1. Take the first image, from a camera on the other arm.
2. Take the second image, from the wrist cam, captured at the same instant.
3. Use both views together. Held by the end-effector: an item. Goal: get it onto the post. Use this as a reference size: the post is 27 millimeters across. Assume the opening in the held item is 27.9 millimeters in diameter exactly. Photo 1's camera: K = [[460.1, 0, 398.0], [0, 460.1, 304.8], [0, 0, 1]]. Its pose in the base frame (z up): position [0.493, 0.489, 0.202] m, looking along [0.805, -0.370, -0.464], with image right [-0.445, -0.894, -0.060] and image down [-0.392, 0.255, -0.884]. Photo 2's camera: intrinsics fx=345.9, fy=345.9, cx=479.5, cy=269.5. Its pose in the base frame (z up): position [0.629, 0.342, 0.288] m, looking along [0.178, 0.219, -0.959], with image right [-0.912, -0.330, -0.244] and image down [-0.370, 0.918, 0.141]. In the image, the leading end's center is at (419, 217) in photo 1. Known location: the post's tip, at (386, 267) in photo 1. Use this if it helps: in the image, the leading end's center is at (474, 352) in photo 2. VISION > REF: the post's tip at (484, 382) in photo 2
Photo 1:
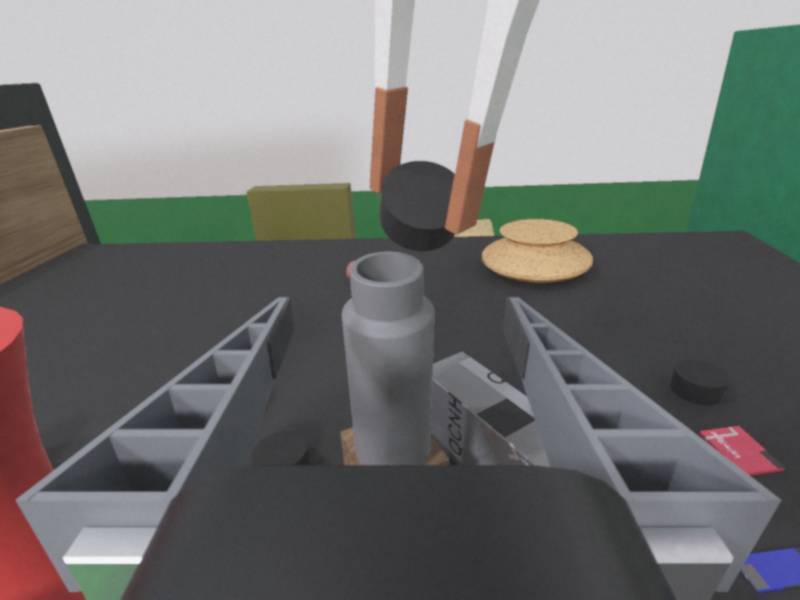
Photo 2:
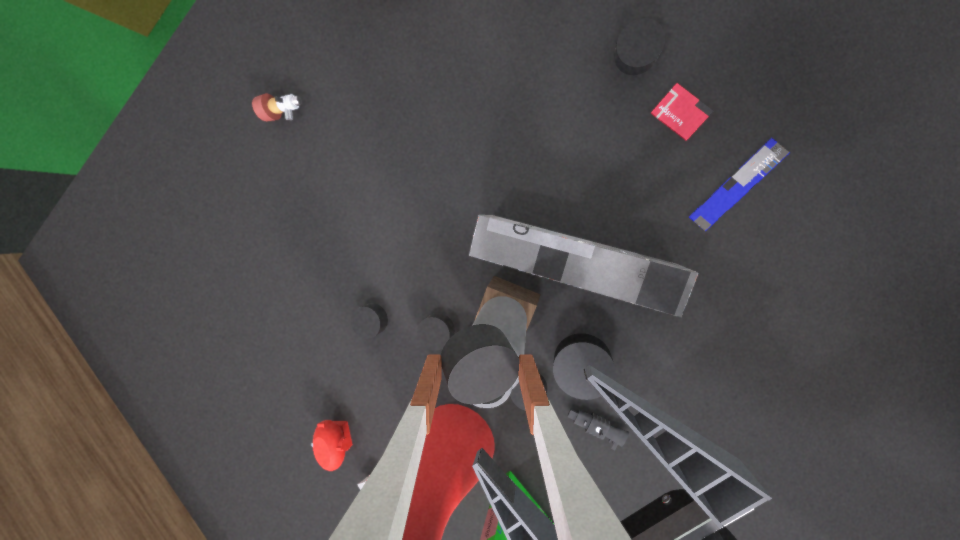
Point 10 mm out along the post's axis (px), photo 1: (385, 242)
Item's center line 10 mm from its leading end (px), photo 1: (423, 201)
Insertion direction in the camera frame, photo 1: [0.02, 0.84, 0.54]
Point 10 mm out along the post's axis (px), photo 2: (480, 393)
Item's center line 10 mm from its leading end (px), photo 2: (481, 368)
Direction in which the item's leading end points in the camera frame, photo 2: [-0.31, -0.45, 0.84]
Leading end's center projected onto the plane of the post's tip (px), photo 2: (479, 342)
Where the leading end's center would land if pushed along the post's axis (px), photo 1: (418, 247)
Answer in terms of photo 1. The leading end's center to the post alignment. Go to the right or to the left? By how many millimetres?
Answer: Left, 12 mm
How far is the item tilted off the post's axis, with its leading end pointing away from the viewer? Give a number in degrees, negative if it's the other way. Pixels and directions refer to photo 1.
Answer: 31.8
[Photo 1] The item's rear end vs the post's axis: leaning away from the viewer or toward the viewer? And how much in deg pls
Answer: Toward, 31.8°
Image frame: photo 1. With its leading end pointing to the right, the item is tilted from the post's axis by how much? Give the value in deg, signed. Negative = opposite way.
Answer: -6.9
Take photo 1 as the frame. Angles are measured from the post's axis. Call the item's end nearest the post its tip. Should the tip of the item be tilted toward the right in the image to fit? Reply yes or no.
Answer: yes
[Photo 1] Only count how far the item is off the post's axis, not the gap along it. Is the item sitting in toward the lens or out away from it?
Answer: out
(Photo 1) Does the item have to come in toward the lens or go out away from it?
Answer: in
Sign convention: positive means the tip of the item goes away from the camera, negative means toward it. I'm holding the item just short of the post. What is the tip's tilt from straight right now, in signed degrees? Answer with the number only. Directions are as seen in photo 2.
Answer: -9.7
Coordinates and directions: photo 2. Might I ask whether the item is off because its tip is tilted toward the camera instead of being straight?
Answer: Yes
